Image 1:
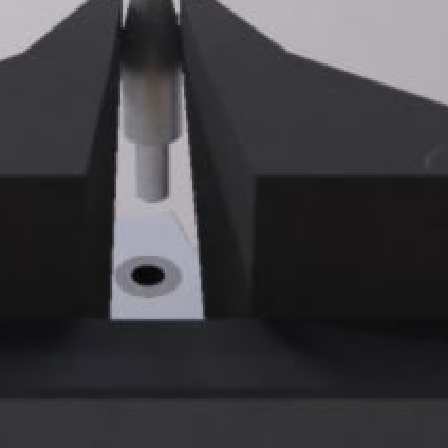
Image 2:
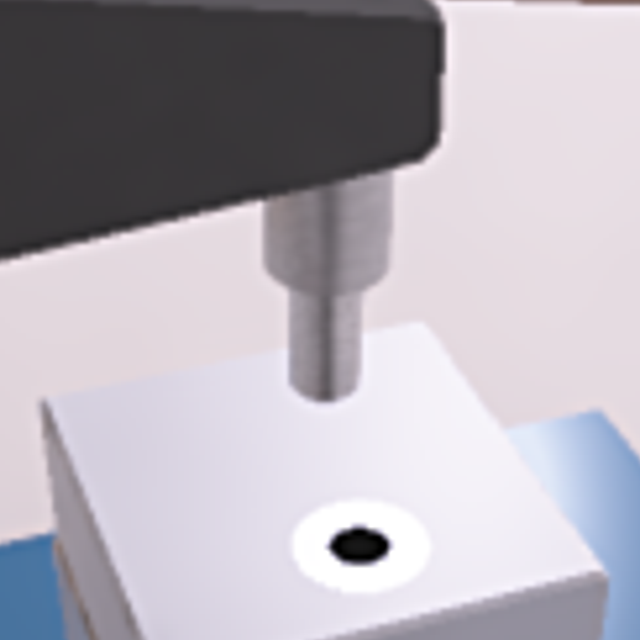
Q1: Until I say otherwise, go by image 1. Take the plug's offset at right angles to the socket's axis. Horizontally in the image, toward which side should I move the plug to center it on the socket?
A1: The left.

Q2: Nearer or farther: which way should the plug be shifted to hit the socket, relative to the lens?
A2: Farther
